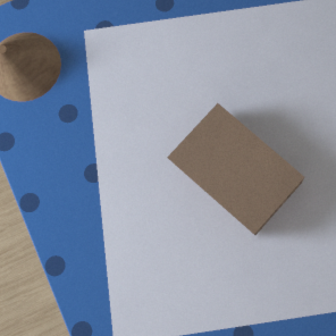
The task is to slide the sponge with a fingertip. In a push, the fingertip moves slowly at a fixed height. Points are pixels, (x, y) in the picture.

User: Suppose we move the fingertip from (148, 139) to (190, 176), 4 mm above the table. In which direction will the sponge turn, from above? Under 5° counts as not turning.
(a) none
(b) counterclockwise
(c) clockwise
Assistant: b
